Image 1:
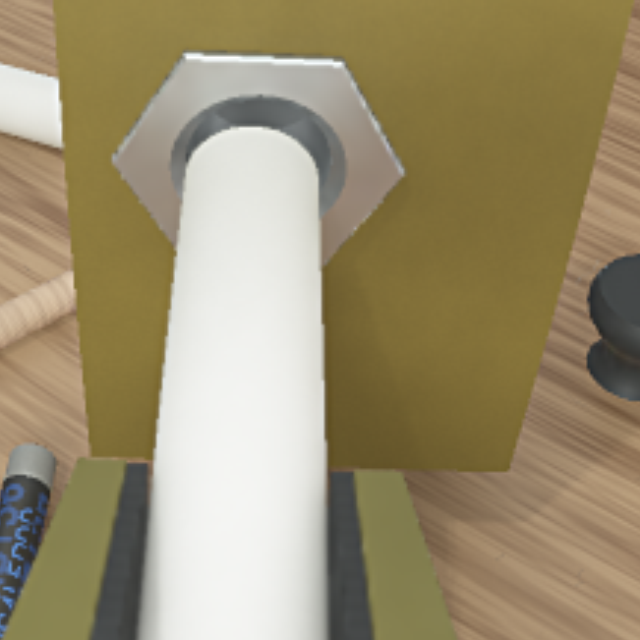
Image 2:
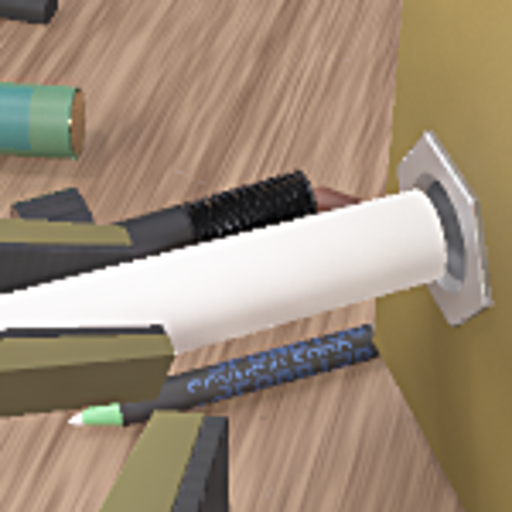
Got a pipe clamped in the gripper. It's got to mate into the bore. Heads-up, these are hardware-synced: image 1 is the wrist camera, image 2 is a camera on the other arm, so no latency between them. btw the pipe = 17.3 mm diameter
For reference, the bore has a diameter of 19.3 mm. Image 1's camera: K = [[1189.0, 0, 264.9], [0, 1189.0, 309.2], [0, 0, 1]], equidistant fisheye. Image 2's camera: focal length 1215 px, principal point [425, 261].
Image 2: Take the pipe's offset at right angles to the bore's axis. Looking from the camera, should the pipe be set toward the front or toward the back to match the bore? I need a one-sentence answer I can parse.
It should be set toward the front.
